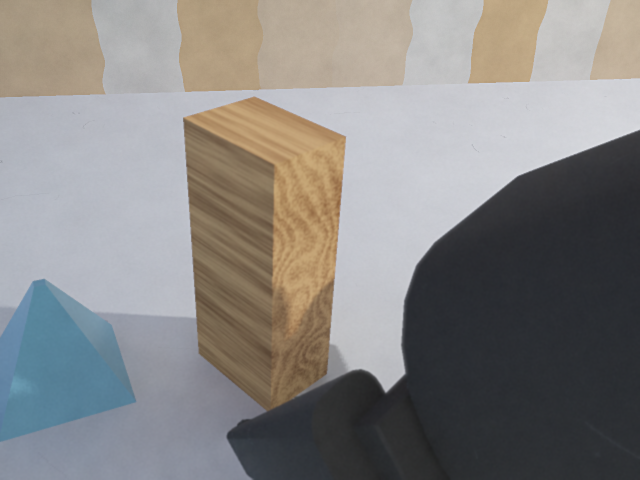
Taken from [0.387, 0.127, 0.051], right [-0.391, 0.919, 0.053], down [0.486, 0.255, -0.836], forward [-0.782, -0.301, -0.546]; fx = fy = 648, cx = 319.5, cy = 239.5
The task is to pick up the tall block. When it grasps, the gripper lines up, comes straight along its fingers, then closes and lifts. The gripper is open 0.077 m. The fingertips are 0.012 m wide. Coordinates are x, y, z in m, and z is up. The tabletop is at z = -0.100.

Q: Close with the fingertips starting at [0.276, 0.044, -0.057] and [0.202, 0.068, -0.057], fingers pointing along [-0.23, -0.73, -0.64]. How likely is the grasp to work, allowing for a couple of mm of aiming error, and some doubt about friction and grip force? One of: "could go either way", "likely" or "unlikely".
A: likely
